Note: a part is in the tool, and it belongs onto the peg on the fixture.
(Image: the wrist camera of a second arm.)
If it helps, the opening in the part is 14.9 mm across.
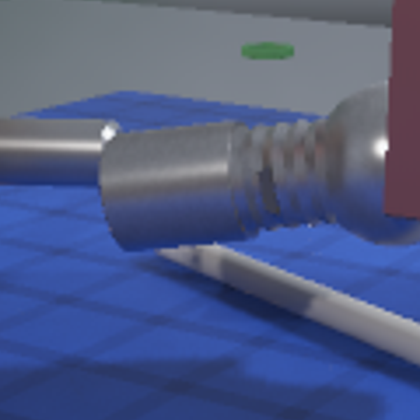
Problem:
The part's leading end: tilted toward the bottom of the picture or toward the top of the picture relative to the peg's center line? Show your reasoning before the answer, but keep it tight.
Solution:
Leading end at (123, 193)
50 mm back along its center line: (373, 166)
If it were straight, that would be at (377, 200)
The difference has a component of 33.6 px toward the top of the picture
At about 5.14 px/mm, that's 33.6 / 5.14 = 6.5 mm
Its back end leans asin(6.5 / 50) = 7° that way, so its leading end points toward the bottom of the picture
Answer: down
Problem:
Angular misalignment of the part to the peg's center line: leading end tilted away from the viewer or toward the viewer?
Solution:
away
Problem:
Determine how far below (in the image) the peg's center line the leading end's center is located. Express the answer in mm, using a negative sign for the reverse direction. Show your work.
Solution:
Leading end at (123, 193), peg at (119, 154)
Gap along the axis ≈ 5.1 mm
Pushed straight on, it lands at (97, 192)
Its miss has a component of 38.8 px toward the bottom of the picture
Scale that way ≈ 4.96 px/mm
Offset = 38.8 / 4.96 = 7.8 mm
Answer: 7.8
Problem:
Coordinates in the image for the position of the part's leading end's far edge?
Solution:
(144, 192)
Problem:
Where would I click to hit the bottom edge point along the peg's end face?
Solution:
(119, 180)
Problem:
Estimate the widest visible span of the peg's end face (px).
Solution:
53
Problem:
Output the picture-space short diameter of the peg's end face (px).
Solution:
16
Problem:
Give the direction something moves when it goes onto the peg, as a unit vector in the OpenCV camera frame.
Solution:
[-1.00, -0.03, 0.00]
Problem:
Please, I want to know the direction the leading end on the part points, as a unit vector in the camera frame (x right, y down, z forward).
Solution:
[-0.99, 0.10, 0.09]
